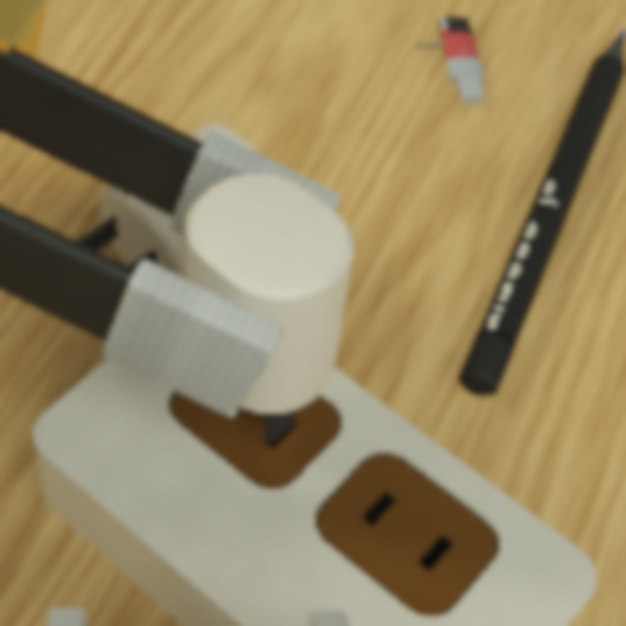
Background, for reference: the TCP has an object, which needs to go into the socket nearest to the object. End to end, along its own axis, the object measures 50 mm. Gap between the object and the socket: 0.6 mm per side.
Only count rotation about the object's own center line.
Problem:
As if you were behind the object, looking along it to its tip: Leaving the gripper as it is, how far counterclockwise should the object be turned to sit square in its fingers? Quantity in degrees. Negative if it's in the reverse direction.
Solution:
26.2
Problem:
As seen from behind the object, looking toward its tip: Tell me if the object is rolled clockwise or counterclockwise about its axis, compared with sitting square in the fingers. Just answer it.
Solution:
clockwise
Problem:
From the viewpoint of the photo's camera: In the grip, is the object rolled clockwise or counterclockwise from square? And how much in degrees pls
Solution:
clockwise, 26.2°
